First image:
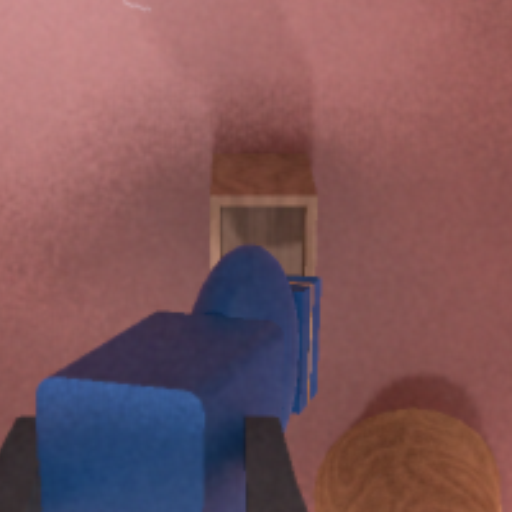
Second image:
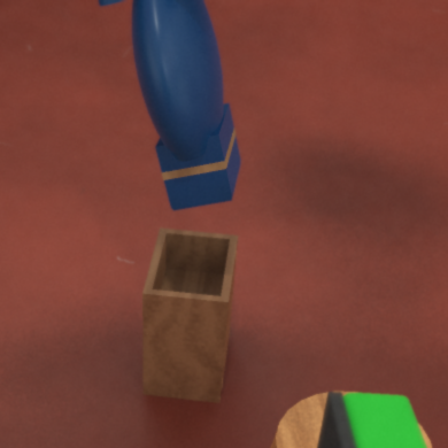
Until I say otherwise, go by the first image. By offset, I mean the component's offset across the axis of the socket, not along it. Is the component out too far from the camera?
Yes
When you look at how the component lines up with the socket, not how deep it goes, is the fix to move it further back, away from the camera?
No
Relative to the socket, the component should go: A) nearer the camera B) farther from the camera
A
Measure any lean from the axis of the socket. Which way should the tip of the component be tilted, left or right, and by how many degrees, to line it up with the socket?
Left, 16 degrees
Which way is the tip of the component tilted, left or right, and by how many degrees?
Right, 16 degrees
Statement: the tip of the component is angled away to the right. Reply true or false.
true
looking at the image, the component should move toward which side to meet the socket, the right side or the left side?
the left side
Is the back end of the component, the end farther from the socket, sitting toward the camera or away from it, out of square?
Toward the camera
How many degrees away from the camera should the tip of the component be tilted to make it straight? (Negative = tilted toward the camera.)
-10°
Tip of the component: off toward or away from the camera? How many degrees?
Away, 10°
